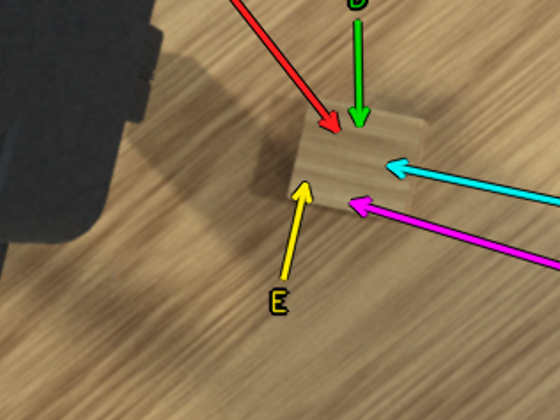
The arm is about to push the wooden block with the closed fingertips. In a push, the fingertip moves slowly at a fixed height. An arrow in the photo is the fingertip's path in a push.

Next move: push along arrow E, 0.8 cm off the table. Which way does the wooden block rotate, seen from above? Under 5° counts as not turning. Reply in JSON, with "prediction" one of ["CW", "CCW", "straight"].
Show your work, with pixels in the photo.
The push goes from (283, 277) to (305, 185).
In the photo, it goes mostly up.
The center of mass is at (359, 160).
The push's line passes left of the center of mass.
Pushing up, left of the center of mass, turns it clockwise.
Answer: {"prediction": "CW"}
